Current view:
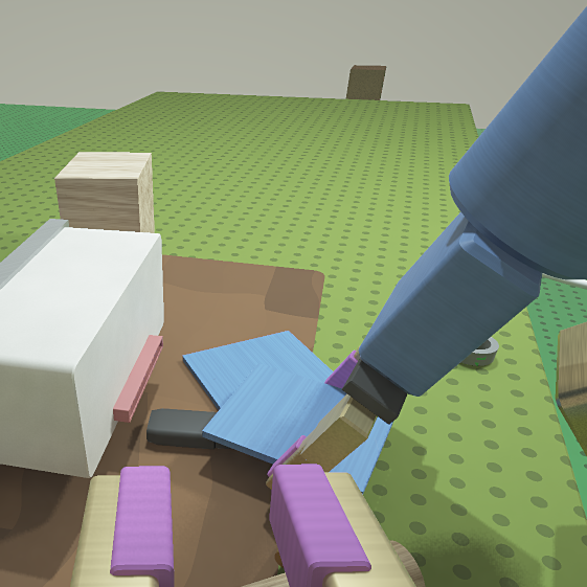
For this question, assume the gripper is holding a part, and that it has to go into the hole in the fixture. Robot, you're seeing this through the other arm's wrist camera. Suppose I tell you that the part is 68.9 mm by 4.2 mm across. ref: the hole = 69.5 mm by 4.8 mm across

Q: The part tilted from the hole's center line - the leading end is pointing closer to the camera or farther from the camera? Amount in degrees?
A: 15 deg farther
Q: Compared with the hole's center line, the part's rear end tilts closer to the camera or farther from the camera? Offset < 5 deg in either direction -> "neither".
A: closer
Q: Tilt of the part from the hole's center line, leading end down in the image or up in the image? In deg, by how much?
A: 11 deg up
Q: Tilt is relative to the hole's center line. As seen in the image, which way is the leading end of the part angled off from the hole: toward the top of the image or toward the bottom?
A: top
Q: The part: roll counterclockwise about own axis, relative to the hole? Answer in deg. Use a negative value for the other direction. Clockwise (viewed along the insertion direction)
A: 0
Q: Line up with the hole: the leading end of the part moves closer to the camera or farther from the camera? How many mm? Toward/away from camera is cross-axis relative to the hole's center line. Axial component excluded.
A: Unclear from this view: probably between 9.0 mm closer and 2.0 mm farther. A closer look or another angle would help.
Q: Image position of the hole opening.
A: x=147, y=375
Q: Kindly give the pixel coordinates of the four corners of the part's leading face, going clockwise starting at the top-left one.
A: x=257, y=362, x=257, y=368, x=201, y=436, x=202, y=430
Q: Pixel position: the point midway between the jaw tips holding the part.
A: x=310, y=430
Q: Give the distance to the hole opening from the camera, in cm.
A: 30.6 cm
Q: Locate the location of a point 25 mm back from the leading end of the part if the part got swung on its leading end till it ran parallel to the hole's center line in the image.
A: x=277, y=402
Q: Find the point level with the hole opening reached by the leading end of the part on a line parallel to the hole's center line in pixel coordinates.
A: x=147, y=386
